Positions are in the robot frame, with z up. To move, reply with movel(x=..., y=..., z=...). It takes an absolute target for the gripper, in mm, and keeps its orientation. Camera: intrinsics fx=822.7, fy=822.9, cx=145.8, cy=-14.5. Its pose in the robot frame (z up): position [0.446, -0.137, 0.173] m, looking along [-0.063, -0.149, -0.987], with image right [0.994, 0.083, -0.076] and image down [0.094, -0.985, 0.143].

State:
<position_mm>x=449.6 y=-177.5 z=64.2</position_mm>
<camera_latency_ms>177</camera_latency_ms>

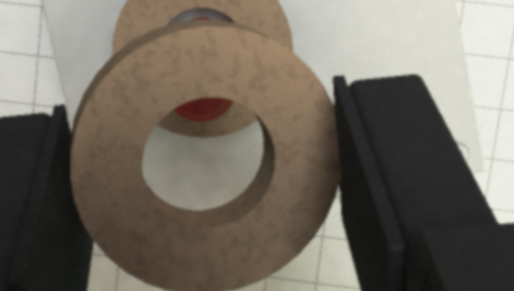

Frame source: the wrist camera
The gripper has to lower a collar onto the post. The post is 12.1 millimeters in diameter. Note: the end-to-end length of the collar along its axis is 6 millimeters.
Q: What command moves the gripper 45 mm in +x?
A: movel(x=494.6, y=-177.5, z=64.2)
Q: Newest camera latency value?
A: 177 ms
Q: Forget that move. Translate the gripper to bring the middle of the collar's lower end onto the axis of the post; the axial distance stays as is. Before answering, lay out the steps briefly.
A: Now at x=449.6 y=-177.5 z=64.2
Move by x=-0.5 y=1.9 z=0.0
x: 449.6 - 0.5 = 449.1
y: -177.5 + 1.9 = -175.6
z: 64.2 + 0.0 = 64.2
=> movel(x=449.1, y=-175.6, z=64.2)
